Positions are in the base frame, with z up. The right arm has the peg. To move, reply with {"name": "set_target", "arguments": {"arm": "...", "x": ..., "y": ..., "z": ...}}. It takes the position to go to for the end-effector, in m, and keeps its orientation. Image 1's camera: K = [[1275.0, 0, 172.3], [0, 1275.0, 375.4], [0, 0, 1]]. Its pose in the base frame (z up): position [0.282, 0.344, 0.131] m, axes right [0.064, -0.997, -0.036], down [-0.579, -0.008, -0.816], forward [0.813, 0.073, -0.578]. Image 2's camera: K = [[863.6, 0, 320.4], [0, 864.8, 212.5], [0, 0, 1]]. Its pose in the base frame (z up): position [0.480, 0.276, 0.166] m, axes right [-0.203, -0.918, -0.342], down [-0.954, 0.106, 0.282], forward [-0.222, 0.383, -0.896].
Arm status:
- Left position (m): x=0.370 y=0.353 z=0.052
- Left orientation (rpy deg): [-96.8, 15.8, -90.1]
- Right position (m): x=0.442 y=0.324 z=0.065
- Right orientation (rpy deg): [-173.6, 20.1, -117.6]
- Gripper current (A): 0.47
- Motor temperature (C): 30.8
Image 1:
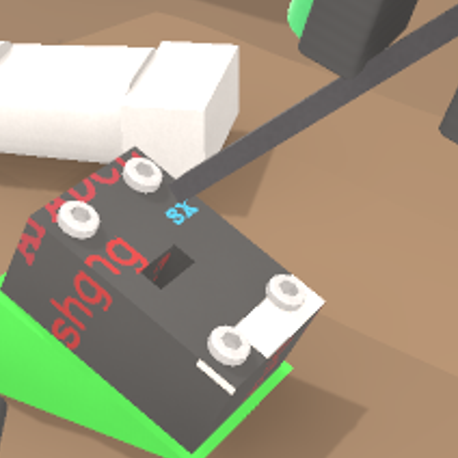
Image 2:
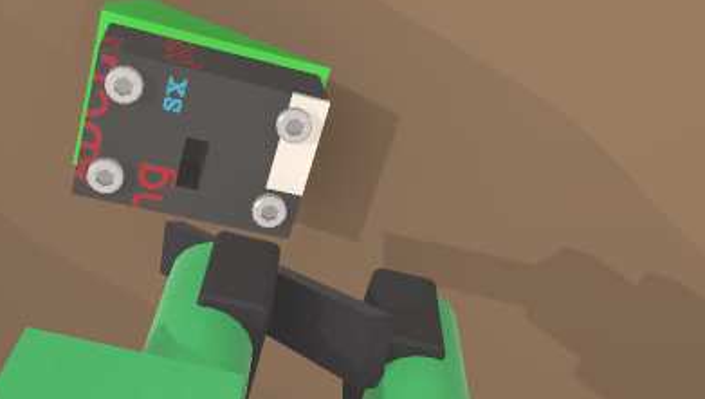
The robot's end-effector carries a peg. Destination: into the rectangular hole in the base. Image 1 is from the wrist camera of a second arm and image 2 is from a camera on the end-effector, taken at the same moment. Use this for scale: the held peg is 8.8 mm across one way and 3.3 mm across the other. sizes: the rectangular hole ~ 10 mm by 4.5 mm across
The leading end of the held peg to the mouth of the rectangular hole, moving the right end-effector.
{"name": "set_target", "arguments": {"arm": "right", "x": 0.452, "y": 0.328, "z": 0.046}}
